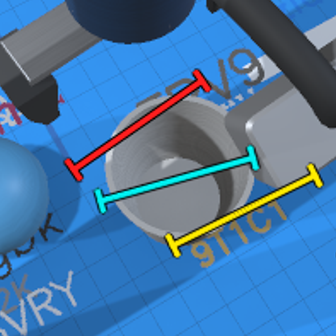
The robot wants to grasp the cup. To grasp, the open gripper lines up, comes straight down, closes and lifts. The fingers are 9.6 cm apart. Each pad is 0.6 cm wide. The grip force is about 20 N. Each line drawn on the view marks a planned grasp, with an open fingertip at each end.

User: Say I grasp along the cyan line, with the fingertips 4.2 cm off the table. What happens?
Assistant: It's held firmly, and lifts cleanly.
